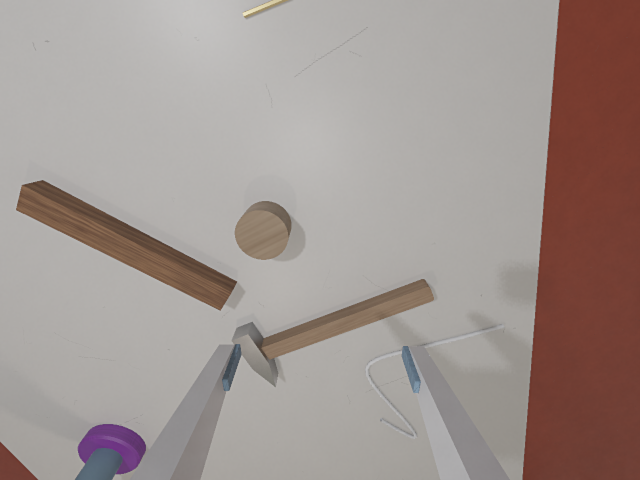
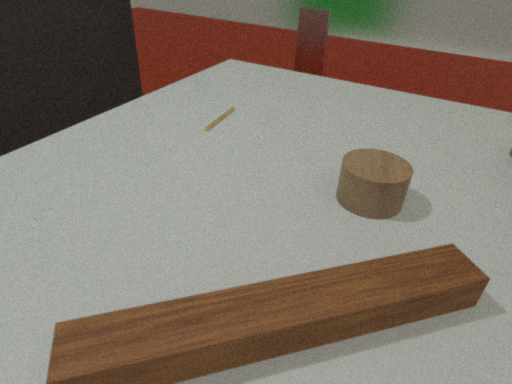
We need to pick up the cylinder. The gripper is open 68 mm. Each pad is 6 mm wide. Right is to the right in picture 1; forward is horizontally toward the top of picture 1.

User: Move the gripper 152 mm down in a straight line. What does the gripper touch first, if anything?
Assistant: Nothing
